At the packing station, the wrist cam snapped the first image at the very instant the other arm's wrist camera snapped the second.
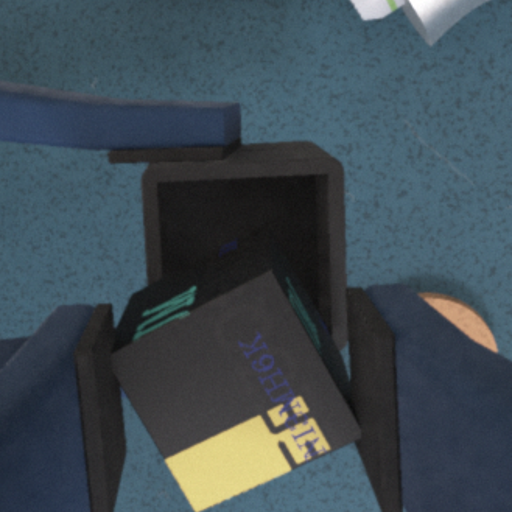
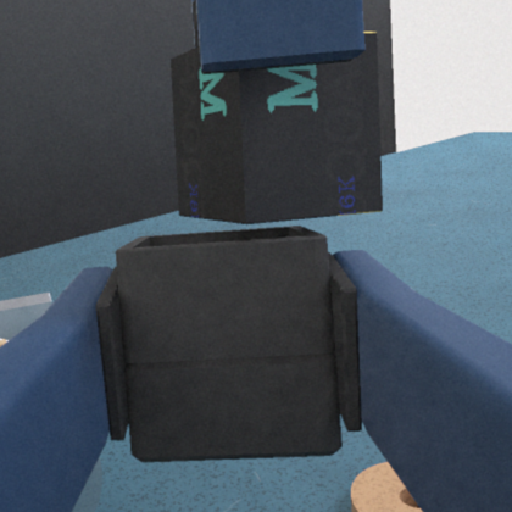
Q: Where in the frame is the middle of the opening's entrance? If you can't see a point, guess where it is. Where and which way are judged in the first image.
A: (244, 260)
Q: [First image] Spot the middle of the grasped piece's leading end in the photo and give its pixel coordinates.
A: (236, 324)
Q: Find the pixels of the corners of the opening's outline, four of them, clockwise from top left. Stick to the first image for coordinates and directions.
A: (156, 182), (327, 173), (332, 338), (166, 343)
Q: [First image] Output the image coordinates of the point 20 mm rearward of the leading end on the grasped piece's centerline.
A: (234, 366)
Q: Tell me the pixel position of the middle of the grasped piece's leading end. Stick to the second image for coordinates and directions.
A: (274, 214)
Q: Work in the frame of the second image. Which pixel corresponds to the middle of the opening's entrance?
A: (218, 236)
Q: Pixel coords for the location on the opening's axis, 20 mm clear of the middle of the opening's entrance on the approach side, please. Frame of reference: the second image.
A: (211, 132)
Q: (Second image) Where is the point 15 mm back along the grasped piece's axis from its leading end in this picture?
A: (270, 134)
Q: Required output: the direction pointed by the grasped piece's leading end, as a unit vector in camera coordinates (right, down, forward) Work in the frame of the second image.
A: [0.06, 1.00, 0.06]
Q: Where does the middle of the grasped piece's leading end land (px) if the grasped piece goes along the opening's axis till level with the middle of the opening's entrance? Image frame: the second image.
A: (275, 232)
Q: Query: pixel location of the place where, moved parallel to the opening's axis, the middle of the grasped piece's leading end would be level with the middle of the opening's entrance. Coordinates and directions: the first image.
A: (235, 318)
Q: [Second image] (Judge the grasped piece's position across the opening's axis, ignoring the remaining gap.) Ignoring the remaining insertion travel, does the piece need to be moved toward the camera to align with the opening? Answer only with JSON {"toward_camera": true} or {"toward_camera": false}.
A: {"toward_camera": false}
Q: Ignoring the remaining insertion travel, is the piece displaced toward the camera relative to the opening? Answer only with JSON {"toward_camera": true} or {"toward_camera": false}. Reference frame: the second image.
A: {"toward_camera": true}
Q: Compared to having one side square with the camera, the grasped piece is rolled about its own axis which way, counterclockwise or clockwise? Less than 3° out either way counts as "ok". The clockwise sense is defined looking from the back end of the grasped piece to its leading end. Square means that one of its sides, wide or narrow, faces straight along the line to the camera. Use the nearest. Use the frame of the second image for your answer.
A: Counterclockwise
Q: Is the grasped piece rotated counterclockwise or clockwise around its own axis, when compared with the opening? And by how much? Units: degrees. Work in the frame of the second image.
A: 26.5° counterclockwise
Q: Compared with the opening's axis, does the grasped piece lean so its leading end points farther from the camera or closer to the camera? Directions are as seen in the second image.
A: Farther
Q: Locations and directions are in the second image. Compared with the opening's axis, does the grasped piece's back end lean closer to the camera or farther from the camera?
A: Closer
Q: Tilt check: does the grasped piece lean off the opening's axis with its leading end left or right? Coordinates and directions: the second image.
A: Left
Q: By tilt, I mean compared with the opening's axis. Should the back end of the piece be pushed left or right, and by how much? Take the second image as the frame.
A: Left, 1.5°
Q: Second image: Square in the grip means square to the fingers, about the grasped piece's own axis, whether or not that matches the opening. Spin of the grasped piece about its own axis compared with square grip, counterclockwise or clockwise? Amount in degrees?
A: 24.8° counterclockwise
